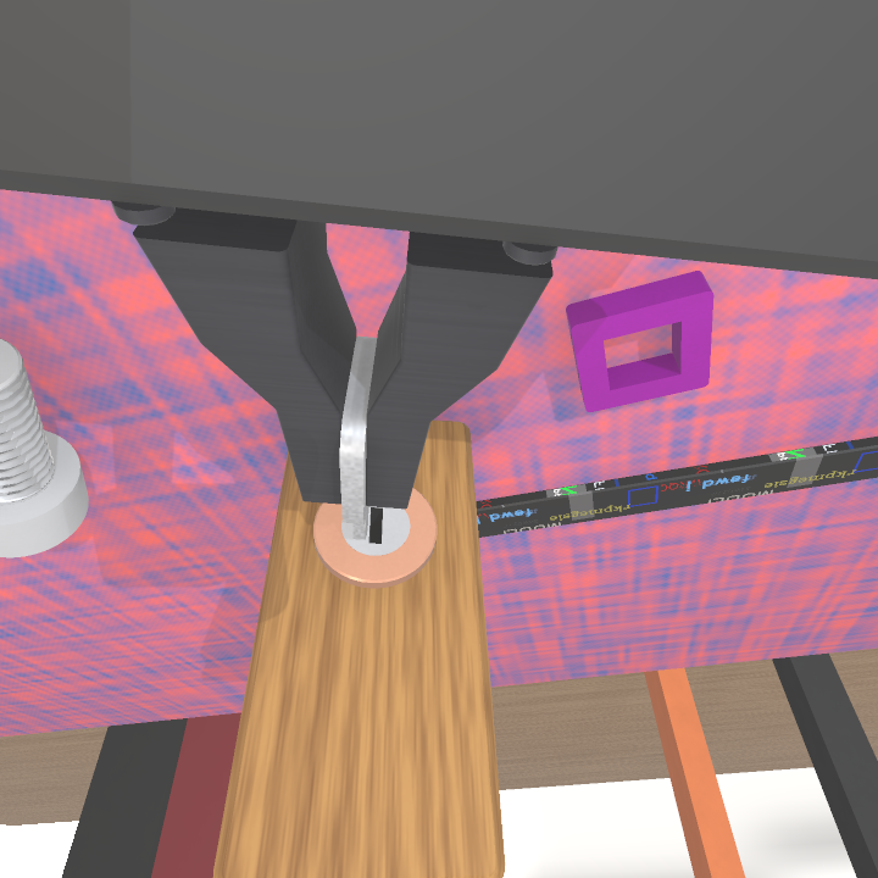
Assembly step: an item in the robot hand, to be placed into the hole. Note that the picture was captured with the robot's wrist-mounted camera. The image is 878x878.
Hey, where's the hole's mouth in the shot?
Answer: (376,525)

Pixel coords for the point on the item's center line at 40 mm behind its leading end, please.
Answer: (361,391)

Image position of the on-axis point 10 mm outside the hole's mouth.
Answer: (376,499)

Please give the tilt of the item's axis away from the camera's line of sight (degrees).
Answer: 31.3°

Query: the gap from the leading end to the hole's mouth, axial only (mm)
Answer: 4.6 mm

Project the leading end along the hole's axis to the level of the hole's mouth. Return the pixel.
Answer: (361,539)

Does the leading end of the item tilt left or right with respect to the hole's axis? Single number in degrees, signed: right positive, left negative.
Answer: 0.0

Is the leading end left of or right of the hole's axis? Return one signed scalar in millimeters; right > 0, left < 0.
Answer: -3.0

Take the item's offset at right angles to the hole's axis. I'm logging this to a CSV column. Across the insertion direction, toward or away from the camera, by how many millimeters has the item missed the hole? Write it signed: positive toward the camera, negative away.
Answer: 3.6

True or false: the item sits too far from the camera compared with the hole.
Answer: False
